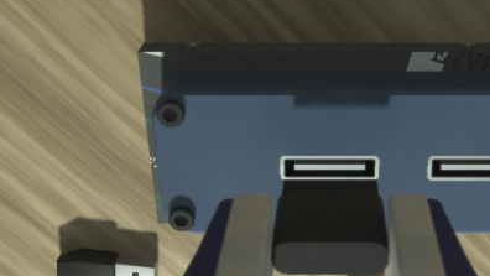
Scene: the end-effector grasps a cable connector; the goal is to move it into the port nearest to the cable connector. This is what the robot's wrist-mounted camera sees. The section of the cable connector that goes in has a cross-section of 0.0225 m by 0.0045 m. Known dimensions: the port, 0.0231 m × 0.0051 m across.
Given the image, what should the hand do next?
It's lined up and straight, so push it straight in.

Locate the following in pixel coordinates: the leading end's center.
(330, 187)

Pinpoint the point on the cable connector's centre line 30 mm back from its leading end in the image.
(330, 250)

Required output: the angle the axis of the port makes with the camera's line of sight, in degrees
25°

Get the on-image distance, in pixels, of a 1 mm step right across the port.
3.9

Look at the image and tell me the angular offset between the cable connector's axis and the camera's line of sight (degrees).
26°

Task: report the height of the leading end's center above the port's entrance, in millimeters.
10.6 mm

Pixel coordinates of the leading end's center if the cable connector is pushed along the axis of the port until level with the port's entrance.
(330, 168)

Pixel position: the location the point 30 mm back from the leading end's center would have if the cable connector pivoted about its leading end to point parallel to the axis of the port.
(330, 251)

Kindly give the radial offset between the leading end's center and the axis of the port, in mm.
0.2 mm
